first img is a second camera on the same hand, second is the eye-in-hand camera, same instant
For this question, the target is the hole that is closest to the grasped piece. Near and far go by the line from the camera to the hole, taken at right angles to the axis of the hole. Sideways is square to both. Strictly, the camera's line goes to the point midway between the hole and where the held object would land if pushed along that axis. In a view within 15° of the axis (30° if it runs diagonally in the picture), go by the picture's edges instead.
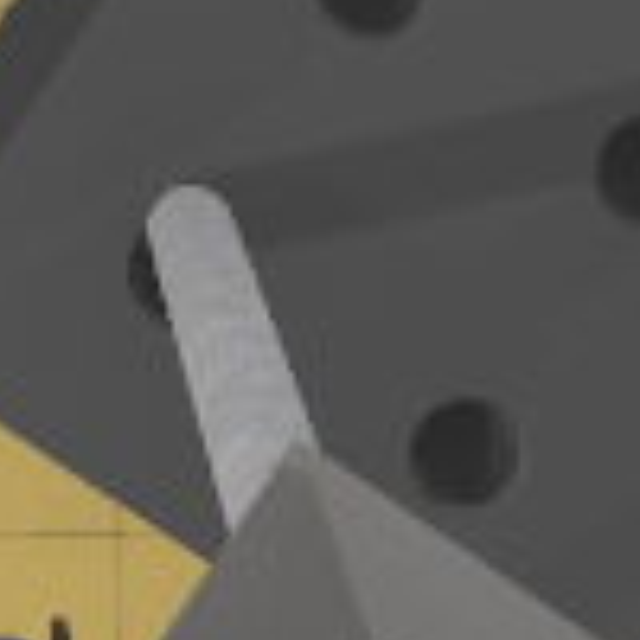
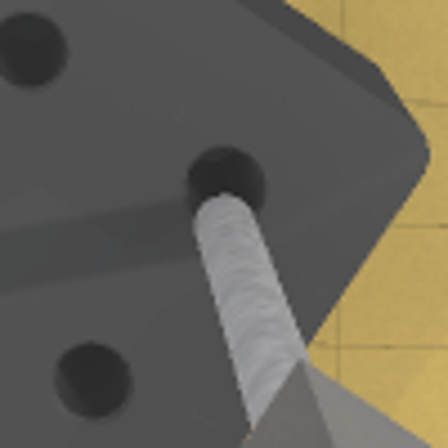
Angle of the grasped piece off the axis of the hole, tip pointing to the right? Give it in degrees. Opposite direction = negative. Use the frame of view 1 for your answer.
2
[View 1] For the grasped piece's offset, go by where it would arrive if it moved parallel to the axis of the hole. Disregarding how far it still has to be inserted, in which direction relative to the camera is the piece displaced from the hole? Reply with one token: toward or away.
toward
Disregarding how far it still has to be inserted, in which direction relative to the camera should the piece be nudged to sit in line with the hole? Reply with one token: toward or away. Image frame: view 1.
away
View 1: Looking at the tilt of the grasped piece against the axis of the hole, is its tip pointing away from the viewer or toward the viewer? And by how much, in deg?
away, 1°
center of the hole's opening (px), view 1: (187, 270)
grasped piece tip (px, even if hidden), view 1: (189, 224)
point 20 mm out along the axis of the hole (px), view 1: (254, 440)
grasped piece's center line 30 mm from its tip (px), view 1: (275, 489)
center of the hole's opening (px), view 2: (224, 187)
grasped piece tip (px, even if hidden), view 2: (223, 222)
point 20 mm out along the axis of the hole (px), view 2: (250, 289)
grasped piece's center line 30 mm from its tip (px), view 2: (284, 400)
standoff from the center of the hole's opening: 0.2 mm
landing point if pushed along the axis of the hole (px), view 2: (223, 221)
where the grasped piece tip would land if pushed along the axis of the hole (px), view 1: (188, 222)
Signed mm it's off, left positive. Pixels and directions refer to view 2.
0.8 mm
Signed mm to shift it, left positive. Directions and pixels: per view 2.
-0.8 mm
